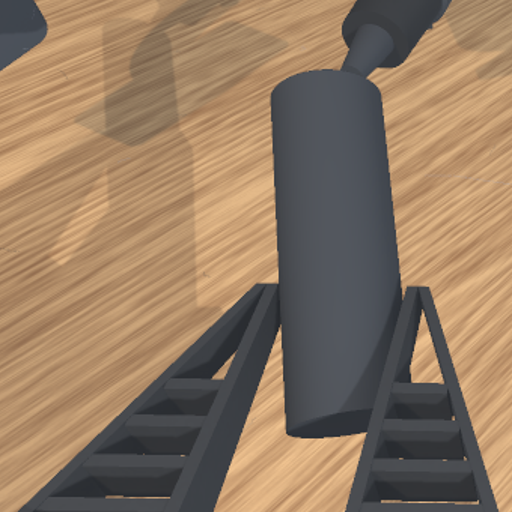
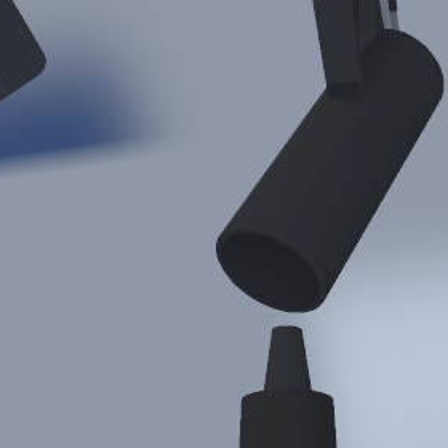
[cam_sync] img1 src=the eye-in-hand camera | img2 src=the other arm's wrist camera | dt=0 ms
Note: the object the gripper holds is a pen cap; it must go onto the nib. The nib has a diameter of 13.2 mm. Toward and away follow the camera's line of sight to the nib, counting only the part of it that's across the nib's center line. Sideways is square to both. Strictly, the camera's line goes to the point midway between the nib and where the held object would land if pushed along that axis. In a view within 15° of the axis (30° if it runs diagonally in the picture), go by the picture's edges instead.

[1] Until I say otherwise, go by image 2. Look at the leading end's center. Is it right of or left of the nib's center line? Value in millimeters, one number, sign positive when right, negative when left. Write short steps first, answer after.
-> Leading end at (270, 272), nib at (287, 330)
Gap along the axis ≈ 8.6 mm
Pushed straight on, it lands at (271, 331)
Its miss has a component of 16.1 px left
Scale that way ≈ 7.65 px/mm
Offset = 16.1 / 7.65 = 2.1 mm
Answer: -2.1
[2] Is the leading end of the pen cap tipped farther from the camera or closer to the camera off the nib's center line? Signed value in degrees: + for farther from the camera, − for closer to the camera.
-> -18
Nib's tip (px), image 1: (351, 75)
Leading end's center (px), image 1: (327, 97)
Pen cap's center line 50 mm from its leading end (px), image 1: (351, 420)
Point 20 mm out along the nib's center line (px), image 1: (296, 157)
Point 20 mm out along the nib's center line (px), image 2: (285, 196)
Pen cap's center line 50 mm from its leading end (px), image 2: (398, 74)
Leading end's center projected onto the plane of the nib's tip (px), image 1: (349, 64)
